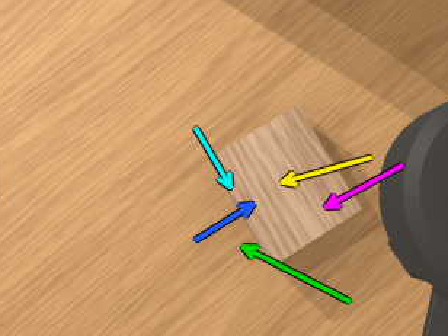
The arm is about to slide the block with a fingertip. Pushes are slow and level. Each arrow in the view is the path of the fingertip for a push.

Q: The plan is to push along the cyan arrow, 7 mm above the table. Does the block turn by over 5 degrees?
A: Yes
